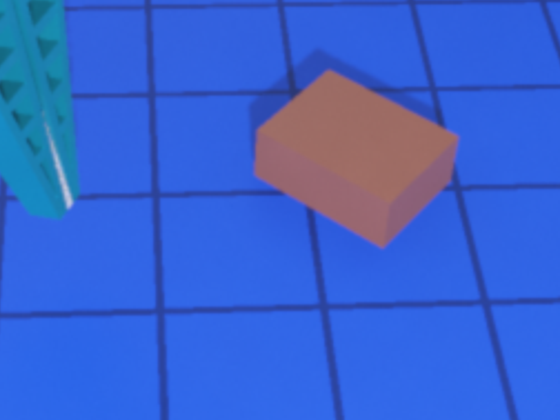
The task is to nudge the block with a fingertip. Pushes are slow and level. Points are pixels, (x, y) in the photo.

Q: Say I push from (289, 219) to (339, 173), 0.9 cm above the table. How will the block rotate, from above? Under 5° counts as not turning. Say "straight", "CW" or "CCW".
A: straight
